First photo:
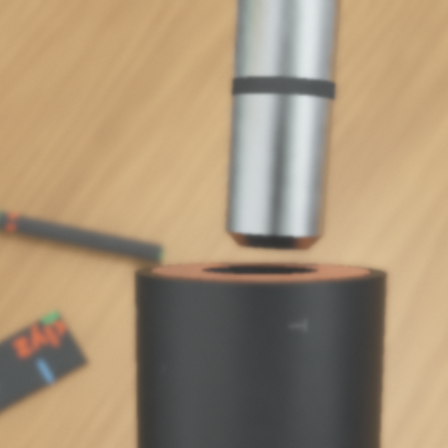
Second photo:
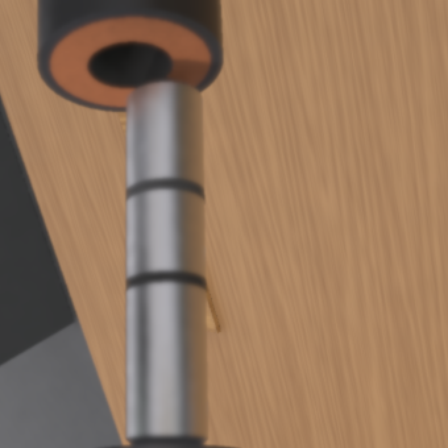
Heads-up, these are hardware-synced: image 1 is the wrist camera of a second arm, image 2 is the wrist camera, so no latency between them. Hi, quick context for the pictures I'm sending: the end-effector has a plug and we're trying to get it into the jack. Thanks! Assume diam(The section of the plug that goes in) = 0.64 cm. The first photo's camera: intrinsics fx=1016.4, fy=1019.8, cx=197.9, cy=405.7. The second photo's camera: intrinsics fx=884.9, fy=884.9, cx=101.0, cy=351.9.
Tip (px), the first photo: (273, 248)
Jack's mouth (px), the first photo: (259, 270)
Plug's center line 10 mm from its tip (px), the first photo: (283, 81)
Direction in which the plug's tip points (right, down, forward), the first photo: [-0.05, 0.98, 0.21]
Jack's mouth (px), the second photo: (130, 65)
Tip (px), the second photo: (164, 90)
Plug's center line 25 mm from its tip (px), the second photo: (166, 386)
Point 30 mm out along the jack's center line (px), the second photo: (136, 430)
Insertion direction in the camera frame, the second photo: [-0.01, -0.97, 0.24]
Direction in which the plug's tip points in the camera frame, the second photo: [0.01, -0.98, 0.20]
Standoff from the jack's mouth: 1.2 mm
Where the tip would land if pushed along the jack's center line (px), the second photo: (163, 78)
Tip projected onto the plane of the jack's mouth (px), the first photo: (273, 266)

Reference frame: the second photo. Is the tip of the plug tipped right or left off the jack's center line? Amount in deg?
Right, 1°

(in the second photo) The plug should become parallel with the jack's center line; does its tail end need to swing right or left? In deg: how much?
Right, 1°

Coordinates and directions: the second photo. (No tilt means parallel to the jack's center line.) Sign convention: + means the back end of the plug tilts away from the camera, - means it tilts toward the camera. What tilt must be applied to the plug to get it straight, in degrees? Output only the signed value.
-3

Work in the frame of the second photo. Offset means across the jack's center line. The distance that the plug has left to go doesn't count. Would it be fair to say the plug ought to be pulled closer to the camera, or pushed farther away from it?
pulled

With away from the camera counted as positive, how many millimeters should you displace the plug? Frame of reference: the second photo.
-2.1 mm
